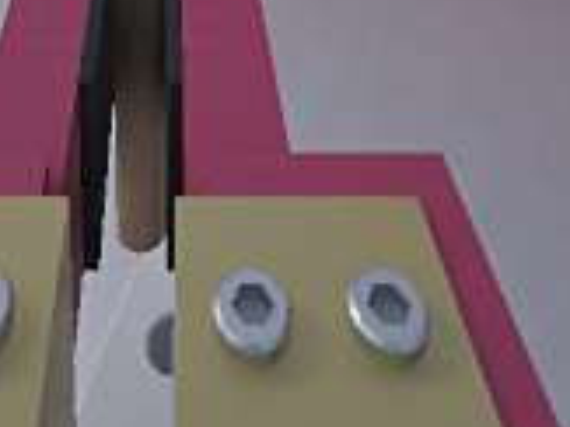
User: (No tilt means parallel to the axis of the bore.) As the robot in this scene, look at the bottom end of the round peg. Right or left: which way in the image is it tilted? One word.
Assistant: left
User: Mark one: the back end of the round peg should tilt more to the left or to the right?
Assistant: left
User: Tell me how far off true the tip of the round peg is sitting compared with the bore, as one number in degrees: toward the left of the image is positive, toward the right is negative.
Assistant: 12.0°
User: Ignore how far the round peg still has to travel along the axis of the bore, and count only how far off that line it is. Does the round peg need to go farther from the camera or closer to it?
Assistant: Closer to the camera, by 3.2 mm.
